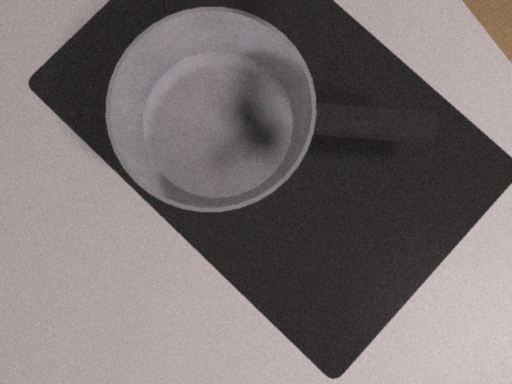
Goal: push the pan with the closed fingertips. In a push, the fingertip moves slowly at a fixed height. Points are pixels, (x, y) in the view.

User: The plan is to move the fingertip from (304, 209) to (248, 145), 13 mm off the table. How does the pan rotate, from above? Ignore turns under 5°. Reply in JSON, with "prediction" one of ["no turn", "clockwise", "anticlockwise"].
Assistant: {"prediction": "no turn"}
